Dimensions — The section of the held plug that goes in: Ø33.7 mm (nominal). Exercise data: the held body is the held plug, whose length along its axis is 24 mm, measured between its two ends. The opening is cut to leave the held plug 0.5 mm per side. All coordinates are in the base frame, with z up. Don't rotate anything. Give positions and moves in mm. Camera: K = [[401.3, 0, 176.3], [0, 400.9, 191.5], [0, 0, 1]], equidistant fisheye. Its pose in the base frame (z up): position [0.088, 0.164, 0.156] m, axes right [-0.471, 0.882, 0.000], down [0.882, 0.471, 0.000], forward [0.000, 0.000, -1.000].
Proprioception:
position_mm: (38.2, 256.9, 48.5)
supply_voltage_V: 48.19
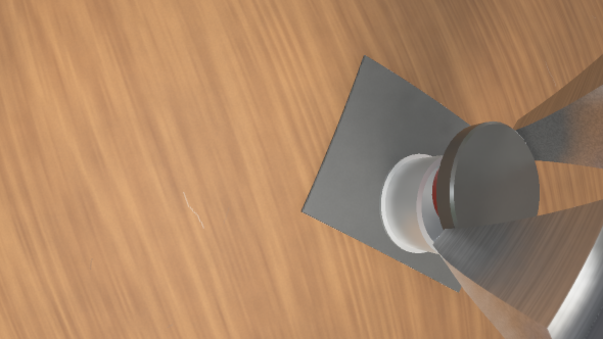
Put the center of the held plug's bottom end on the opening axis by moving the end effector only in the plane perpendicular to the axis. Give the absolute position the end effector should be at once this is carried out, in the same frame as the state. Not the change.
(42.4, 259.5, 48.5)
